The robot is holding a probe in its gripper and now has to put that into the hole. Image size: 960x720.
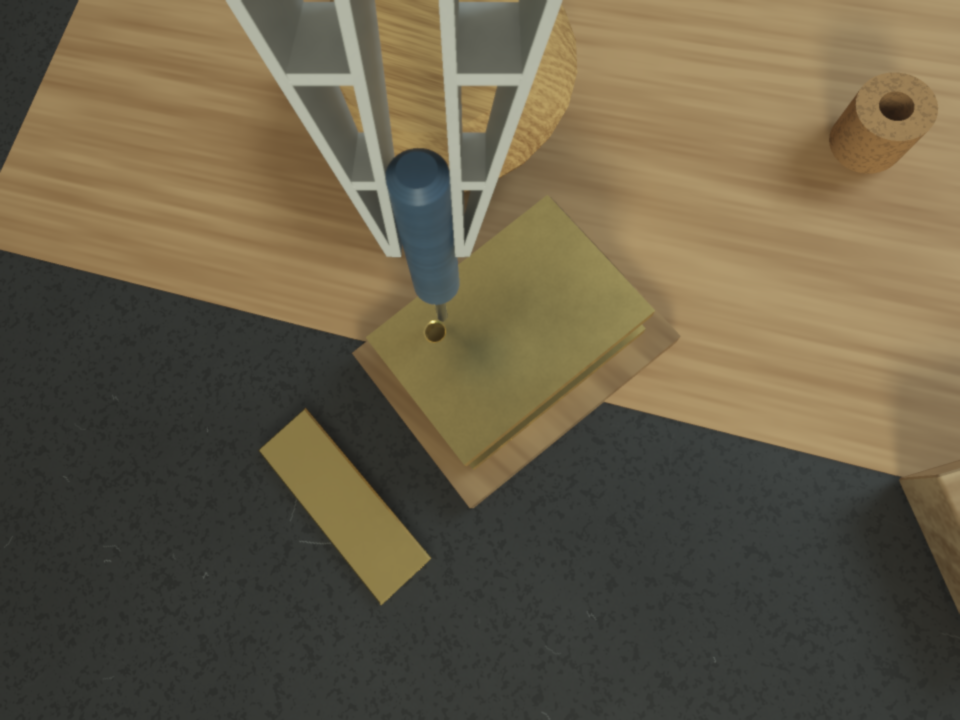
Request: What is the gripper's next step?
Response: Tilt the probe's rear end 6 degrees to the left and 3 degrees toward the bottom of the picture, pivoting on its tip. Shift the probe 3 mm to the left and 2 mm toward the bottom of the picture. Then push it straight in.
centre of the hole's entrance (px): (434, 331)
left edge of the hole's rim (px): (424, 332)
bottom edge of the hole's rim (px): (434, 341)
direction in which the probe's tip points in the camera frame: [0.00, 0.27, 0.96]
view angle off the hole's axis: 18 degrees
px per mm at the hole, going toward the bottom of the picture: 3.4
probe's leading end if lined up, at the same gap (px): (433, 329)
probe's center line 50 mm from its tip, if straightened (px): (404, 254)
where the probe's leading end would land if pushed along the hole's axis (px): (444, 323)
